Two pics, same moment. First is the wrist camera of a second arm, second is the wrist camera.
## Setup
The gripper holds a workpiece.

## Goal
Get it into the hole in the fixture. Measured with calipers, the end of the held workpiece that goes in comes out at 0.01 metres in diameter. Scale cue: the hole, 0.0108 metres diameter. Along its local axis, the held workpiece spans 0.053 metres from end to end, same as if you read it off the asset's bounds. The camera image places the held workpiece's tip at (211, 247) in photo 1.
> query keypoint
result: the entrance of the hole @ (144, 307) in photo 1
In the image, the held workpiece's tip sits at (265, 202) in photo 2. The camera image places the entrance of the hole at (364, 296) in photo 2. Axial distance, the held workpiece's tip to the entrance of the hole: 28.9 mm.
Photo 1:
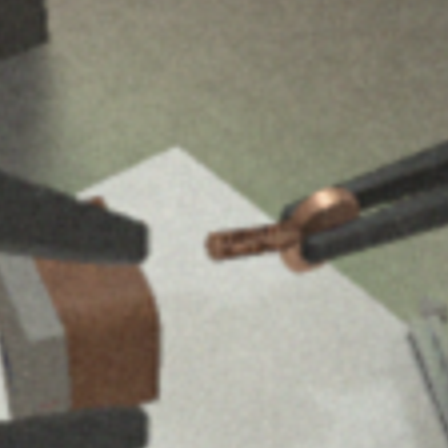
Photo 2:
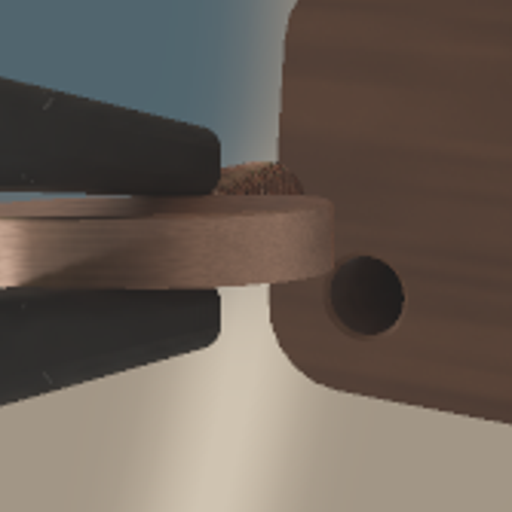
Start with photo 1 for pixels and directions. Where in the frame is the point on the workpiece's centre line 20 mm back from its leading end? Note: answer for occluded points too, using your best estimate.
(265, 239)
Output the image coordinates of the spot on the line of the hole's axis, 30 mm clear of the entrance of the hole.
(235, 281)
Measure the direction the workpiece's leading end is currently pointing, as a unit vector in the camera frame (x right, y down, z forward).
[-0.89, 0.16, -0.42]
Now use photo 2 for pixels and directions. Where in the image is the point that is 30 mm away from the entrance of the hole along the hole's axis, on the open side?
(262, 337)
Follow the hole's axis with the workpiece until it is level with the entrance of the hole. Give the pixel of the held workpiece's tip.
(365, 179)
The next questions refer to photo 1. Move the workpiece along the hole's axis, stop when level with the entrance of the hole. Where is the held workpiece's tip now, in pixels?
(126, 270)
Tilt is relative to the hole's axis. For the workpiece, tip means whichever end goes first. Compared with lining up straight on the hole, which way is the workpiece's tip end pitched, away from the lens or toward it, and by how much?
Toward the lens, 10°
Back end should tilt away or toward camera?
toward
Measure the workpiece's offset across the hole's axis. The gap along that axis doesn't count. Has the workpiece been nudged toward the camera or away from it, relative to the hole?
Away from it
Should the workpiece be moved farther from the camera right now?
No
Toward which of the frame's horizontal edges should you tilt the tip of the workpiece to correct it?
Toward the bottom edge
